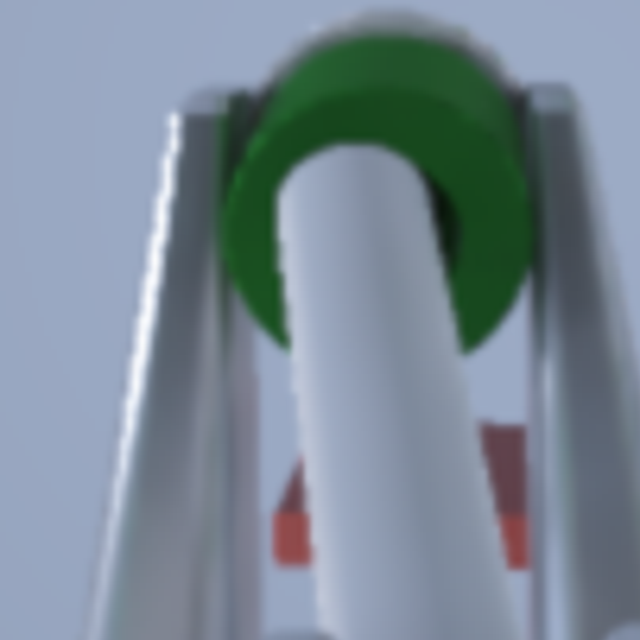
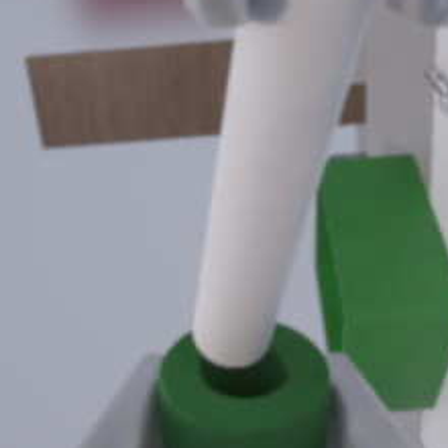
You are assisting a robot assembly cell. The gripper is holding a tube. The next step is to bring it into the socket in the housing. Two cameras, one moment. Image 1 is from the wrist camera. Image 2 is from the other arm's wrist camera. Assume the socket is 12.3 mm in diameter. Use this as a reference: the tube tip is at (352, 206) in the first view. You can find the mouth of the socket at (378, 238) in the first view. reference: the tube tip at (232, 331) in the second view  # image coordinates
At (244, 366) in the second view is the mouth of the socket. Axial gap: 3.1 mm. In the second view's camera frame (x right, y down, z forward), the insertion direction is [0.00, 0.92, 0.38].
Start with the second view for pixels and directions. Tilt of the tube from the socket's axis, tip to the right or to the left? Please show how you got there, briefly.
Tip at (232, 331)
30 mm back along its center line: (268, 168)
If it were straight, that would be at (230, 120)
The difference has a component of 36.8 px to the right
At about 9.07 px/mm, that's 36.8 / 9.07 = 4.1 mm
Its tail end leans asin(4.1 / 30) = 8° that way, so its tip points to the left
=> left
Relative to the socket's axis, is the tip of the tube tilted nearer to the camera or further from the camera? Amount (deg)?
further, 20 deg
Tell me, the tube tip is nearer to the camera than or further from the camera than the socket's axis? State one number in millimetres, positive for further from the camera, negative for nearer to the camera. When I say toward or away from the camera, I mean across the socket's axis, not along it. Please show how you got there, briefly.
The second view: tip at (232, 331), socket at (244, 366)
The first view: tip at (352, 206), socket at (378, 238)
Let g be the gap along the axis, d the offset away from the second view's camera, and s the offset to the right in the second view
s ≈ -1.6 mm
In the second view it looks 4.5 mm out along the axis: 0.77 g + 0.64 d + 0.01 s = 4.5
In the first view it looks -2.0 mm out along the axis: 0.3 g - 0.94 d - 0.17 s = -2.0
Solving: g = 3.0 mm, d = 3.4 mm
=> 3.4
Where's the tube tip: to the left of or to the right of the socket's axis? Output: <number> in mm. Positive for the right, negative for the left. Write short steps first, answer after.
Tip at (232, 331), socket at (244, 366)
Gap along the axis ≈ 3.1 mm
Pushed straight in, it lands at (232, 350)
Its miss has a component of 11.9 px to the left
Scale that way ≈ 7.33 px/mm
Offset = 11.9 / 7.33 = 1.6 mm
=> -1.6
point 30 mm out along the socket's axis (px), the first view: (355, 393)
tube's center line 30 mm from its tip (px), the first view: (401, 511)
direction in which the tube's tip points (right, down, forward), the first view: [-0.16, -0.57, 0.81]
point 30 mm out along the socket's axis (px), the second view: (244, 154)
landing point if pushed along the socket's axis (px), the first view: (354, 194)
